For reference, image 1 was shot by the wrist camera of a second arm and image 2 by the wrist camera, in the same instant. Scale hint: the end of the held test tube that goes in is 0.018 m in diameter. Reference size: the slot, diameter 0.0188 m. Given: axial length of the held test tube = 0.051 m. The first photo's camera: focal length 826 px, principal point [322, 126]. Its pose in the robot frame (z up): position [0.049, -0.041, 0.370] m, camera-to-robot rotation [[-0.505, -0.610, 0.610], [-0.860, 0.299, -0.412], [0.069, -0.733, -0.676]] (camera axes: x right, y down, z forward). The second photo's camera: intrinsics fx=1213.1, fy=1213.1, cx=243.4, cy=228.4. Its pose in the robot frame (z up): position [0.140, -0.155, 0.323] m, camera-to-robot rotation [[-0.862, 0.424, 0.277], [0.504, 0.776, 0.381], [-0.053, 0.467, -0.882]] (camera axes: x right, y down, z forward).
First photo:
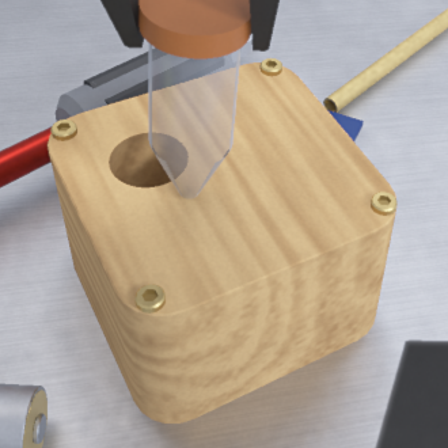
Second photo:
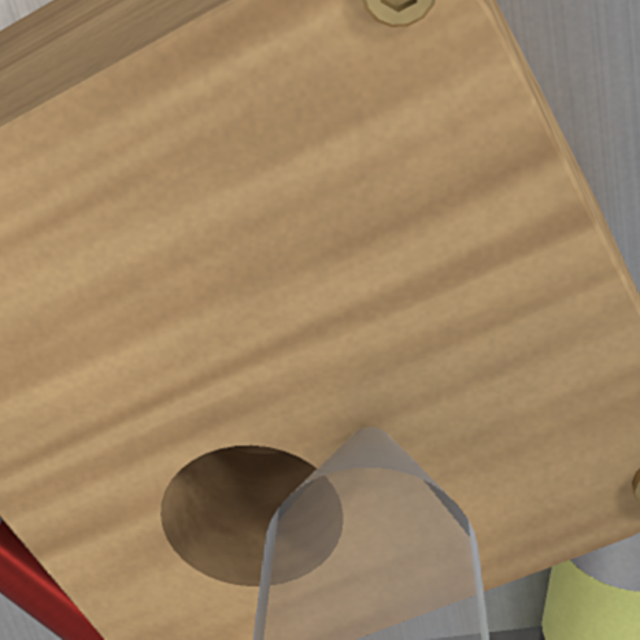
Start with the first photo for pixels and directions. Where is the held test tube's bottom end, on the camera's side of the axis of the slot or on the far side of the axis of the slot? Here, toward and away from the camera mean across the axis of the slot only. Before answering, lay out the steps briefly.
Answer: The first photo: tip at [189, 191], slot at [148, 159]
The second photo: tip at [371, 446], slot at [251, 518]
Let g be the gap along the axis, d the offset away from the first photo's camera, and s the offset to the right in the first photo
s ≈ 8.6 mm
In the first photo it looks -8.4 mm out along the axis: 0.71 g + 0.7 d - 0.02 s = -8.4
In the second photo it looks 11.0 mm across the axis (right is positive): -0.97 d - 0.24 s = 11.0
Solving: g = 1.7 mm, d = -13.5 mm
=> Camera's side
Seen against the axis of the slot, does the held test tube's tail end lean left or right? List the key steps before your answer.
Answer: Tip at [189, 191]
50 mm back along its center line: [196, 6]
If it were straight, that would be at [178, 11]
The difference has a component of 19.3 px right
At about 5.33 px/mm, that's 19.3 / 5.33 = 3.6 mm
Its tail end leans asin(3.6 / 50) = 4° that way, so its tip points left
=> Right
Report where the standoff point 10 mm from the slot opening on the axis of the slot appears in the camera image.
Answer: [145, 128]
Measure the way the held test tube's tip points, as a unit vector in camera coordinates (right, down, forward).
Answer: [-0.13, 0.76, 0.64]
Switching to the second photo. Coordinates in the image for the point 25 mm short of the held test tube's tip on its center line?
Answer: [370, 630]
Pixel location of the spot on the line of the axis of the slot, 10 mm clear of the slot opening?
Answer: [246, 589]
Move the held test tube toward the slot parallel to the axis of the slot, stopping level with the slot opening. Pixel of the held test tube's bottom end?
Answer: [370, 435]
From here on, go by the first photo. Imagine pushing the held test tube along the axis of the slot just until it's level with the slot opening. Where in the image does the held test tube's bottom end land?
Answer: [189, 197]
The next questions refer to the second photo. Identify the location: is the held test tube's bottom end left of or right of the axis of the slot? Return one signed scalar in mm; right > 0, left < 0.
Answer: +11.8
